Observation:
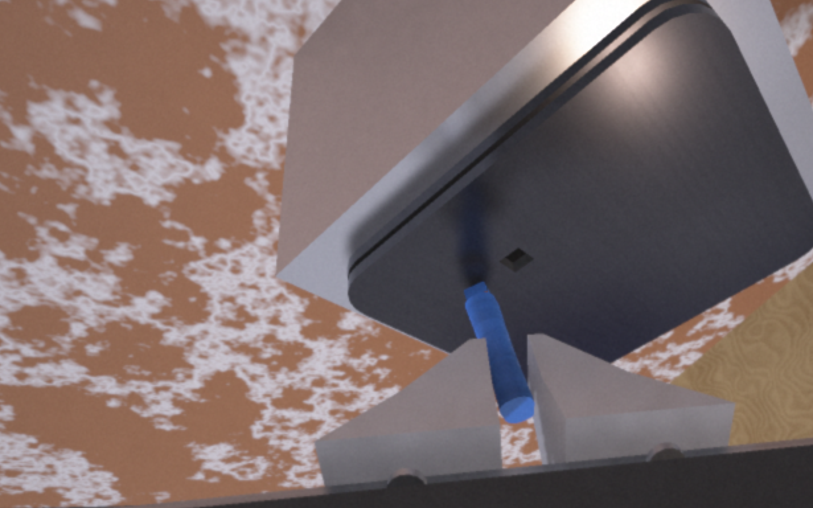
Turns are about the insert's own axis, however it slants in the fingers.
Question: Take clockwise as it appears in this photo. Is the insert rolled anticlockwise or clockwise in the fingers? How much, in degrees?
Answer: 19° anticlockwise
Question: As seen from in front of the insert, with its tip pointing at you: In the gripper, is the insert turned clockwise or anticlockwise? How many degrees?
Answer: 19° clockwise
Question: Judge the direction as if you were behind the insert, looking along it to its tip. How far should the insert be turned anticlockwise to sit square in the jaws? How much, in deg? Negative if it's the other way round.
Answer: -19
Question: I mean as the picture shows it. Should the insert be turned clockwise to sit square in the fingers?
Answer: yes
